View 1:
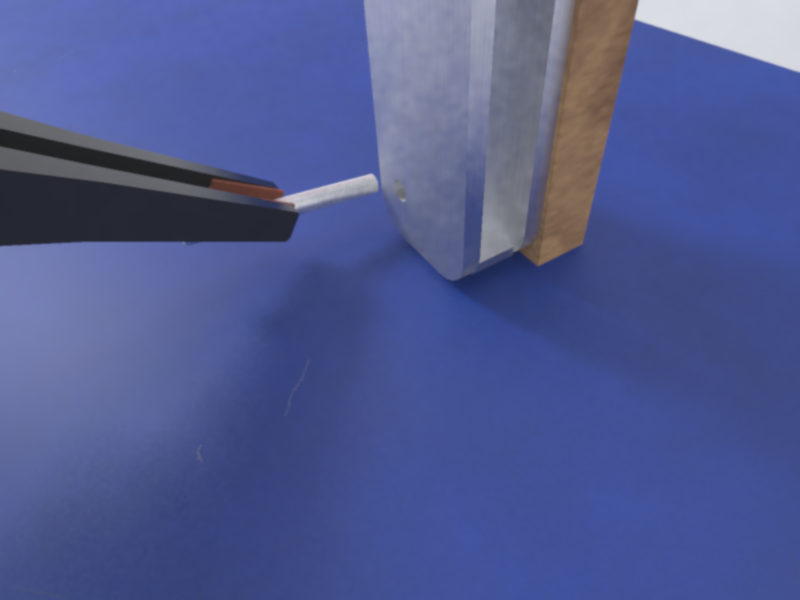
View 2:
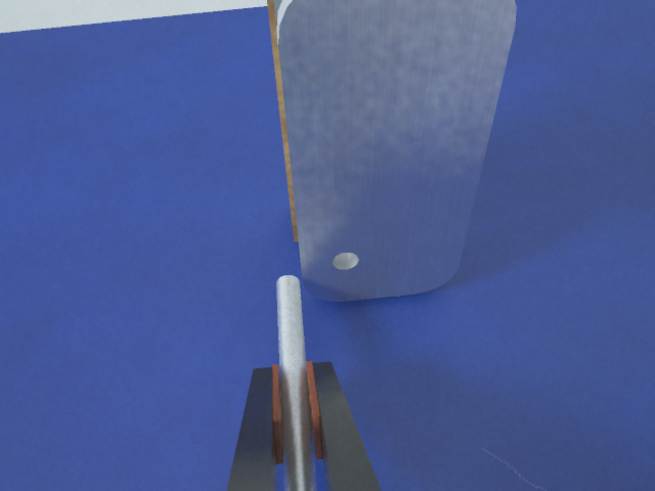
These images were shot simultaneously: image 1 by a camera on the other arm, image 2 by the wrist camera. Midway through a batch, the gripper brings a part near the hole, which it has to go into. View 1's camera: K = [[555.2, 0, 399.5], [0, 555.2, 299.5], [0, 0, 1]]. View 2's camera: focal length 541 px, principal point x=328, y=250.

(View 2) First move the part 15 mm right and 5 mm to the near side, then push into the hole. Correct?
No. Swing the part's tail end 7° to the far side, pivoting on its leading end. Then make that move, and slide it straight in.
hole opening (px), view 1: x=400, y=190
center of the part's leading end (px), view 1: x=374, y=183
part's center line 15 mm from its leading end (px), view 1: x=329, y=195
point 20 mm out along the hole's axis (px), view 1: x=337, y=215
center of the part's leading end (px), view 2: x=288, y=282
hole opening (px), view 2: x=345, y=261
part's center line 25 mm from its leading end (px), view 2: x=292, y=360
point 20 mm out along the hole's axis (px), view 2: x=356, y=327
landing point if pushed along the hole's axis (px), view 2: x=287, y=281
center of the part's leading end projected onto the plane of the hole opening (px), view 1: x=375, y=182

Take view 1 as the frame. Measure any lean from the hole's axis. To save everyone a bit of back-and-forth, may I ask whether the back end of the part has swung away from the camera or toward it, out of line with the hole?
Toward
